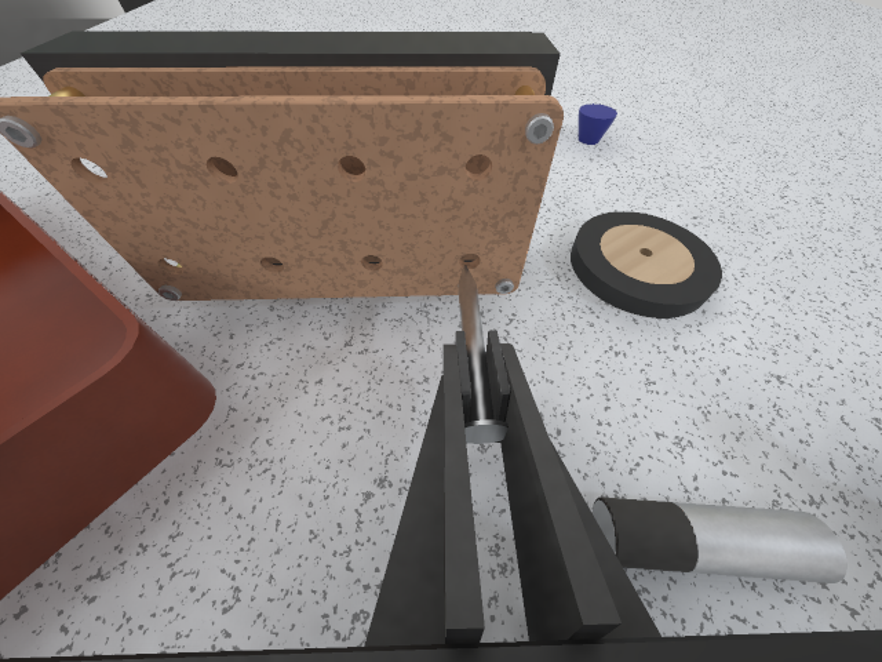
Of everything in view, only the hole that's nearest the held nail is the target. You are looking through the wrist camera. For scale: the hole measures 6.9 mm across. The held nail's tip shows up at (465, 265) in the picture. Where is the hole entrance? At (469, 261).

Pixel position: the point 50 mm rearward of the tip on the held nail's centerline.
(481, 414)
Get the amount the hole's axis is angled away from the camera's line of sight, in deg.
43 deg
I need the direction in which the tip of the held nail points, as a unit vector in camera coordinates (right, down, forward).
[-0.04, -0.79, 0.62]
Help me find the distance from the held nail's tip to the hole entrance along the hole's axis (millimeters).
1 mm
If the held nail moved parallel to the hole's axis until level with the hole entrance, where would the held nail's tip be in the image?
(464, 262)
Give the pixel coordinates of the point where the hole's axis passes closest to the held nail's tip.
(470, 264)
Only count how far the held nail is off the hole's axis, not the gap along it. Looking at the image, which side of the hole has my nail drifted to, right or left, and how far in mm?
Left, 2 mm
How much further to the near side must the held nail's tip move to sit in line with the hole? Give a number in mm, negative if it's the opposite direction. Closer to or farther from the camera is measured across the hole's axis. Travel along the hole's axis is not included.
0
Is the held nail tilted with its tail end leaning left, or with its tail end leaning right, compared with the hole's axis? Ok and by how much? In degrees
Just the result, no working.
0 deg
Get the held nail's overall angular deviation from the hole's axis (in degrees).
0 deg
